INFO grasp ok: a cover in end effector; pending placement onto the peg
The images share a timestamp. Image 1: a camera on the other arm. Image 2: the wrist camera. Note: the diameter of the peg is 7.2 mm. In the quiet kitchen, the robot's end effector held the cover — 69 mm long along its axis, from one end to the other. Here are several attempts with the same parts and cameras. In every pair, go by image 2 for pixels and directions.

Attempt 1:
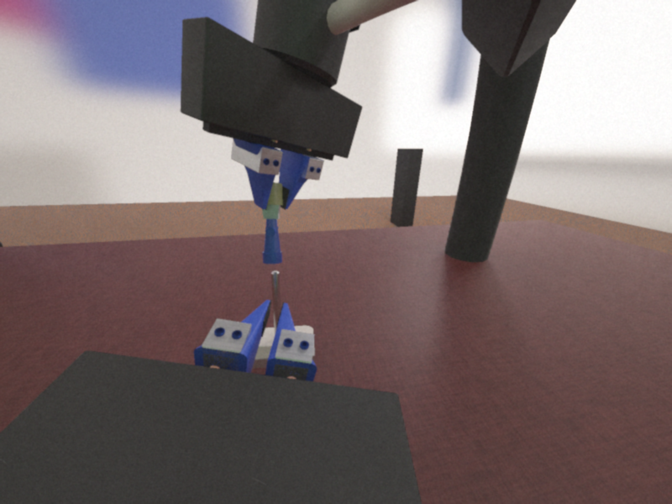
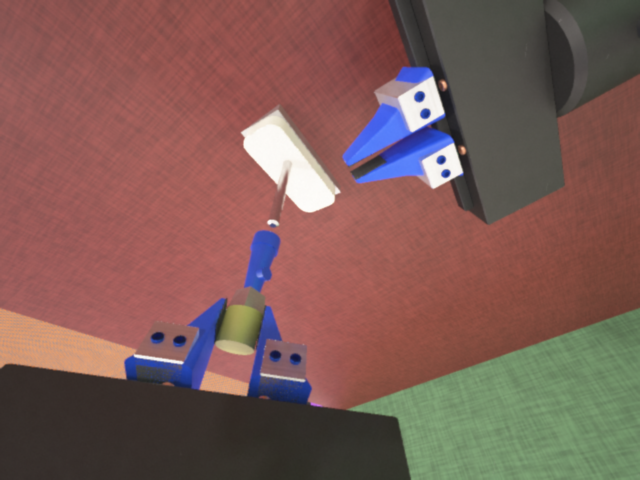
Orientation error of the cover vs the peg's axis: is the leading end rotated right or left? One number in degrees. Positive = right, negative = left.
2

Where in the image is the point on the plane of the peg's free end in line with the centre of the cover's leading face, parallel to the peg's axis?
[269, 229]

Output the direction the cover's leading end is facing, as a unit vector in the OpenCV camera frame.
[0.13, -0.77, 0.62]

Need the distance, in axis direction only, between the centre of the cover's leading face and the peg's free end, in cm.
0.73 cm

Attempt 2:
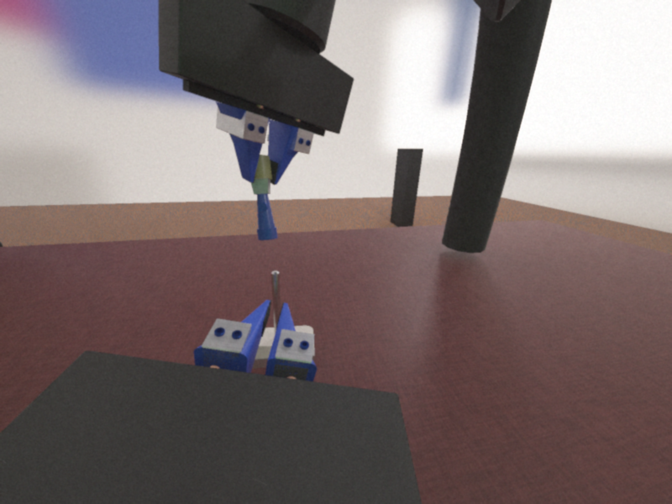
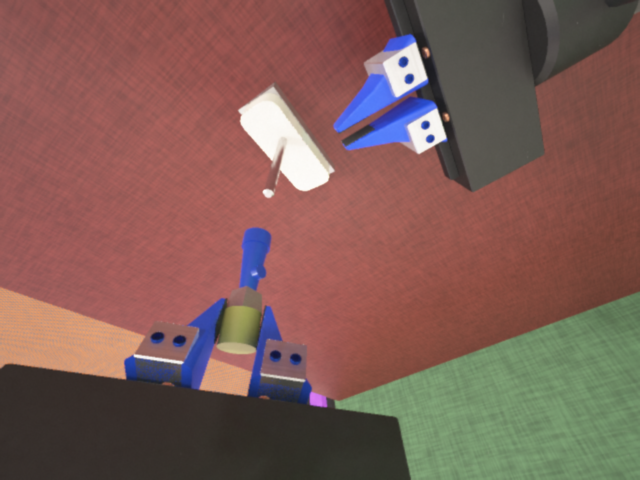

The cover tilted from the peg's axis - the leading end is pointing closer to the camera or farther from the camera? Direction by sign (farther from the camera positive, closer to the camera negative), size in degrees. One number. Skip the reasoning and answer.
-1

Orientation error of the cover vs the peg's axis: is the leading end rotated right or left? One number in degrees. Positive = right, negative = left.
-4

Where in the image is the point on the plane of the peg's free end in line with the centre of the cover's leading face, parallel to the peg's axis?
[267, 202]

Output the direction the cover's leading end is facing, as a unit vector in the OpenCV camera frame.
[0.03, -0.81, 0.59]

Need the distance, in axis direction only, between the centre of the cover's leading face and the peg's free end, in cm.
2.86 cm

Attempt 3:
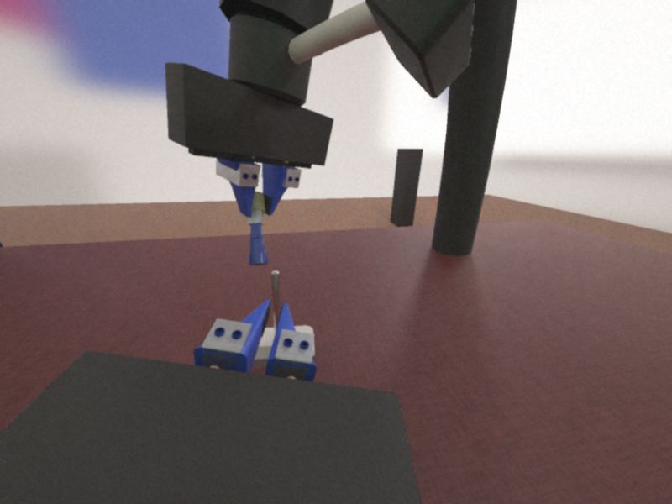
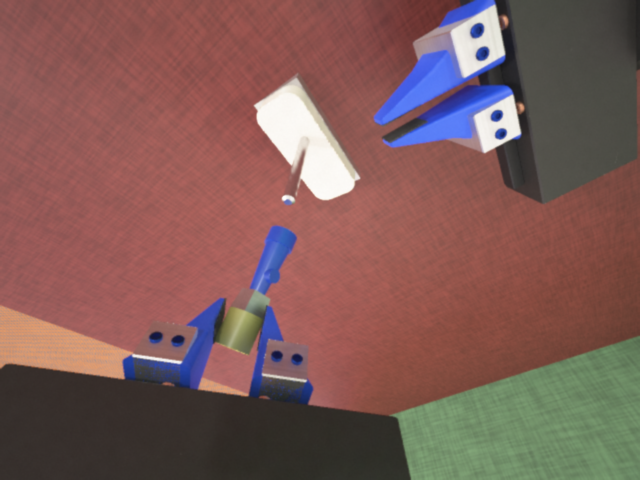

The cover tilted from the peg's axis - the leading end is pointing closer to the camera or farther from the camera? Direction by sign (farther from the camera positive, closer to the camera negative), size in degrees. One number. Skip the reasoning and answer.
-17

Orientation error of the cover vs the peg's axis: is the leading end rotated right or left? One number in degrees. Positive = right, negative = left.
9

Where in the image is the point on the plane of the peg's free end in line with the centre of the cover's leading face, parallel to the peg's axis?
[285, 229]

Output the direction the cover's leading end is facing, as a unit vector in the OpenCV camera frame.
[0.34, -0.84, 0.42]

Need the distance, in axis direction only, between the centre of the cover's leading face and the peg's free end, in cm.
0.35 cm

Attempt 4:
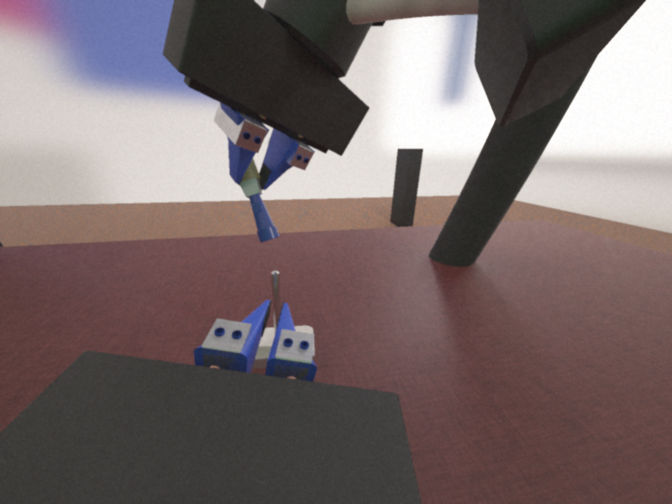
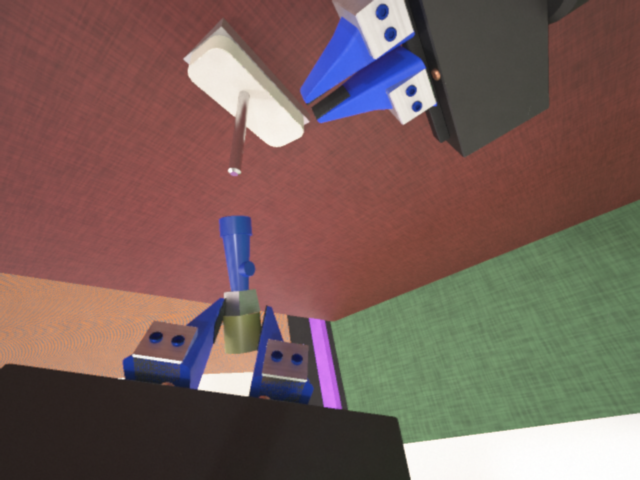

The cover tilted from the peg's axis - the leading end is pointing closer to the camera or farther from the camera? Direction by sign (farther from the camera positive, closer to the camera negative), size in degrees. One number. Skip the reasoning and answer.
-14

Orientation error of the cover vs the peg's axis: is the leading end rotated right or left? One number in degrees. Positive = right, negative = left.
-10

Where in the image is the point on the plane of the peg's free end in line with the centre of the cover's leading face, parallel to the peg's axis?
[240, 174]

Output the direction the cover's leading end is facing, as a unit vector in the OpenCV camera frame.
[-0.10, -0.99, 0.11]

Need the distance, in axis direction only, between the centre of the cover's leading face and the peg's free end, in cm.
2.89 cm
